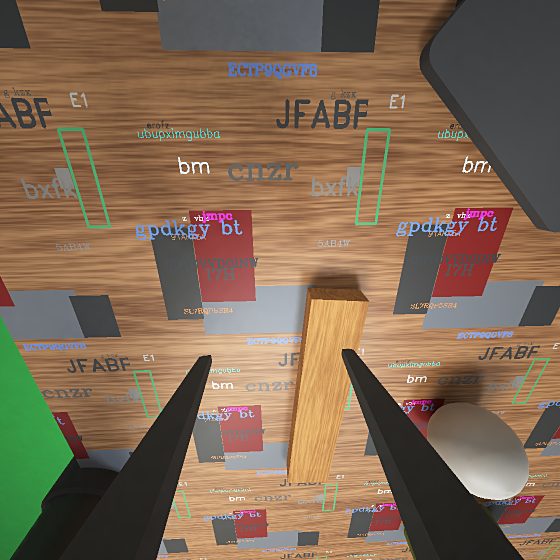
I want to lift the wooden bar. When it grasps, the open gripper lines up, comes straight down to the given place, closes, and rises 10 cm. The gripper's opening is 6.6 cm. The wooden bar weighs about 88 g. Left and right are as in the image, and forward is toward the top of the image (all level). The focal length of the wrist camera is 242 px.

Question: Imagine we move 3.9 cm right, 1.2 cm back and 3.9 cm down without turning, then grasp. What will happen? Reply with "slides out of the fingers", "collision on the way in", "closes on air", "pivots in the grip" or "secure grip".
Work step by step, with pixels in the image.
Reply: Open fingertips: (284, 331) and (381, 327)
Their height above the table: 2.2 cm
Way in: clear.
Between the pads: nothing. They close 0.4 cm short of it.
Answer: closes on air

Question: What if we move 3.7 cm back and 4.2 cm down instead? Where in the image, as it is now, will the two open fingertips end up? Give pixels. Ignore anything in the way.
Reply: (230, 359) and (321, 354)
